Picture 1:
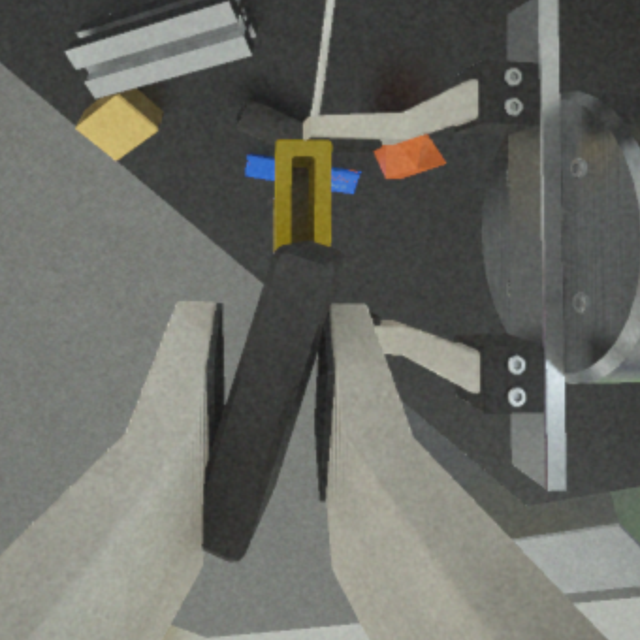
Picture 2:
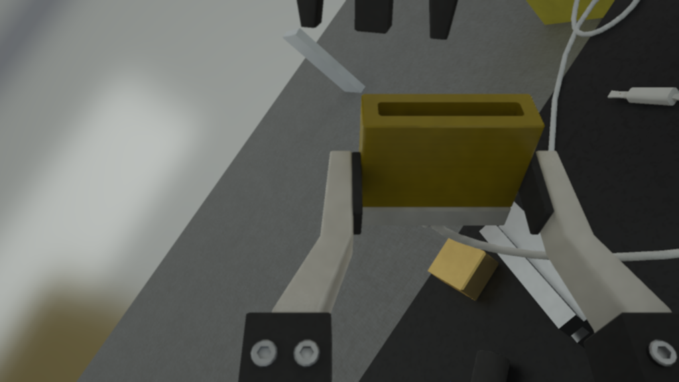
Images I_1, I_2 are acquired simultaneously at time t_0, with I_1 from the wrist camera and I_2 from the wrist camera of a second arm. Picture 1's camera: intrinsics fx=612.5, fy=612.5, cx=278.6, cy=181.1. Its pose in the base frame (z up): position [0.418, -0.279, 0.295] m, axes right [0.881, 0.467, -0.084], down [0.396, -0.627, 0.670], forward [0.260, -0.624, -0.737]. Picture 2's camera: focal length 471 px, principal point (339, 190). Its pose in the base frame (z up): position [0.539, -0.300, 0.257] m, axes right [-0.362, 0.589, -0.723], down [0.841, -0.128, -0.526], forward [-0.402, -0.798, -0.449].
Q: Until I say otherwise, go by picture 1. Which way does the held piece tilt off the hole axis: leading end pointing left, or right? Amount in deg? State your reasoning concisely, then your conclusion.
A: Leading end at (310, 333)
30 mm back along its center line: (284, 368)
If it were straight, that would be at (323, 368)
The difference has a component of 38.1 px left
At about 6.64 px/mm, that's 38.1 / 6.64 = 5.7 mm
Its tail end leans asin(5.7 / 30) = 11° that way, so its leading end points right
Answer: 11° right
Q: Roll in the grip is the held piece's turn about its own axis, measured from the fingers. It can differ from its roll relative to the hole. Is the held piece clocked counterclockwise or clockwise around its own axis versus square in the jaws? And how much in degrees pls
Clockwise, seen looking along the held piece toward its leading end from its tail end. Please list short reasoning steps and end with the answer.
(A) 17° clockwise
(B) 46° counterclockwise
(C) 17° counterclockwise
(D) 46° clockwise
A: Across its leading end, its midline runs from (299, 329) to (322, 337)
Square in the fingers, that would run from (298, 332) to (323, 333)
So it's rolled about 17° clockwise
Answer: A
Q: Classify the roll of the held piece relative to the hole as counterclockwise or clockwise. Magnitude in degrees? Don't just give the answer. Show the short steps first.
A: Across its leading end, its midline runs from (299, 329) to (322, 337)
Matched to the hole, that would run from (298, 332) to (323, 333)
So it's rolled about 17° clockwise
Answer: 17° clockwise
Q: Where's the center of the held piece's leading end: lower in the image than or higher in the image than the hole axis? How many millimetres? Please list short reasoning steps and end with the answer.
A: Leading end at (310, 333), hole at (302, 230)
Gap along the axis ≈ 21.5 mm
Pushed straight in, it lands at (305, 317)
Its miss has a component of 86.4 px toward the bottom of the picture
Scale that way ≈ 4.29 px/mm
Offset = 86.4 / 4.29 = 20.1 mm
Answer: 20.1 mm lower
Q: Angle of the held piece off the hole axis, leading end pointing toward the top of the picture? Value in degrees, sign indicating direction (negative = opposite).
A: 0
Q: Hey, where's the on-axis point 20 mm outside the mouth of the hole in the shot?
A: (307, 231)
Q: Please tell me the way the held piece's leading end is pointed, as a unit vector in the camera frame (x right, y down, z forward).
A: [0.18, 0.07, 0.98]
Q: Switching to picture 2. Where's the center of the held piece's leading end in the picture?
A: (373, 29)
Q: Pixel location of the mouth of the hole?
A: (450, 108)
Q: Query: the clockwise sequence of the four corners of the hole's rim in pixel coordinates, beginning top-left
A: (377, 102), (519, 102), (525, 116), (378, 116)
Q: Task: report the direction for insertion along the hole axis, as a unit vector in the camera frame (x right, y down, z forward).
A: [0.00, 0.68, 0.73]
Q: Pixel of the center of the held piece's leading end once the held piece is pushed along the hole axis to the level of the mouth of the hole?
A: (368, 111)
